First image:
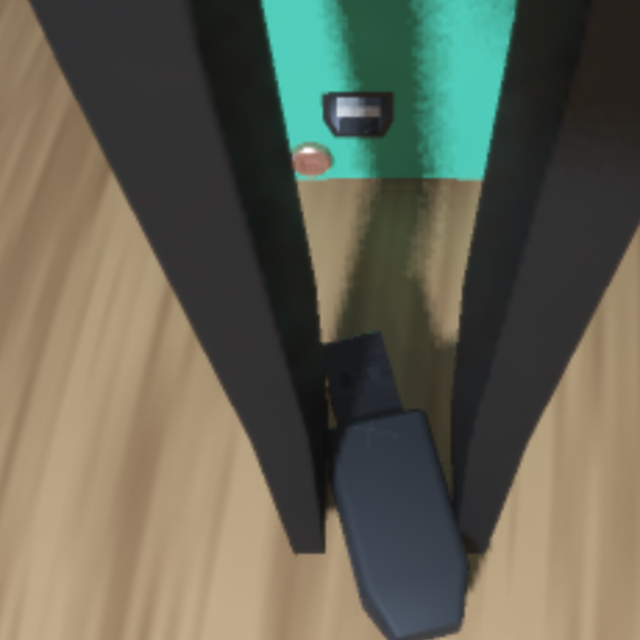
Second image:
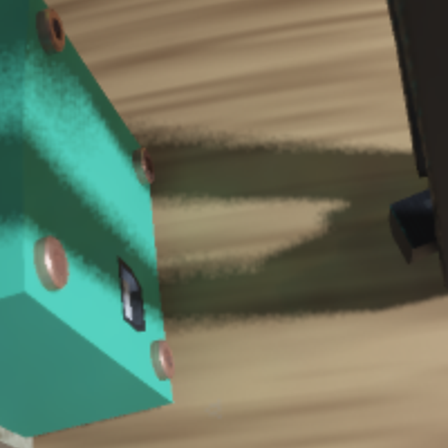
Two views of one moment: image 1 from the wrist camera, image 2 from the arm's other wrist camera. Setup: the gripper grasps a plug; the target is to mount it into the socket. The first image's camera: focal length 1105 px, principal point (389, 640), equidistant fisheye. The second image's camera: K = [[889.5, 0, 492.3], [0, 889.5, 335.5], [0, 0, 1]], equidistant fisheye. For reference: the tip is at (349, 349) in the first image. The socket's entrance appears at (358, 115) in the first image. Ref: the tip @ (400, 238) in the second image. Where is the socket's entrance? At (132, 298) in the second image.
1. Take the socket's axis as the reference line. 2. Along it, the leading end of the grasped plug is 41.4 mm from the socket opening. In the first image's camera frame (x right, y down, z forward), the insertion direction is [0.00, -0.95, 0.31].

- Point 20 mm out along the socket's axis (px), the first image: (356, 216)
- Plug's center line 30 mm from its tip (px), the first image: (410, 570)
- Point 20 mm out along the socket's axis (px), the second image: (257, 266)
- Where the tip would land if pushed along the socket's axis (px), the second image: (134, 303)
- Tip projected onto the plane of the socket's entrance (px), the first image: (354, 119)
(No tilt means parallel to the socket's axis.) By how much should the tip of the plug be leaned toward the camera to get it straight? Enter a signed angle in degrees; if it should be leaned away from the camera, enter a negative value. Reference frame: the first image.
-7°
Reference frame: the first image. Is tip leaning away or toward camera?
toward
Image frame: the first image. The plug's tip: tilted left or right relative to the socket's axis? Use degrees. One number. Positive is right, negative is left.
-15
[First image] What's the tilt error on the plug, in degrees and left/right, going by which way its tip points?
15° left
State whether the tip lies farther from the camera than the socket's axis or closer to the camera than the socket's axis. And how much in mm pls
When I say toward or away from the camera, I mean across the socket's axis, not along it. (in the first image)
Farther, 0.9 mm
